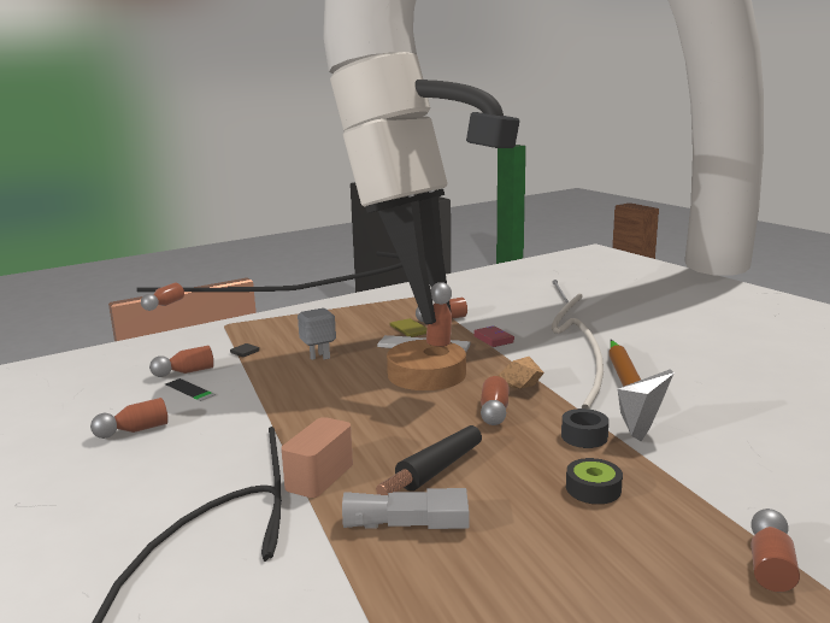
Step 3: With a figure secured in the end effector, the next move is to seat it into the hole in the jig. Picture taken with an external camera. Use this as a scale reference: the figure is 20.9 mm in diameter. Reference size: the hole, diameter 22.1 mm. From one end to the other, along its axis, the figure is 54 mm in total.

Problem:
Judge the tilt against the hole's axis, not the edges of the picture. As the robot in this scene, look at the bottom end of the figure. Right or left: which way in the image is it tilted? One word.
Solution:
left

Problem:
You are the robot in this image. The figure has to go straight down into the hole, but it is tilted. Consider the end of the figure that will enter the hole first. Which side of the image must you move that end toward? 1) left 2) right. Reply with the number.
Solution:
2

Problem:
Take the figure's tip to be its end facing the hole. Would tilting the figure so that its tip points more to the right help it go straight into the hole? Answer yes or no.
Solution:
yes

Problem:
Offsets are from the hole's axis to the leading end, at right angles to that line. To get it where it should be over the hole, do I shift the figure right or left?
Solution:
left

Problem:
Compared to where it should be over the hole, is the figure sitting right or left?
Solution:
right
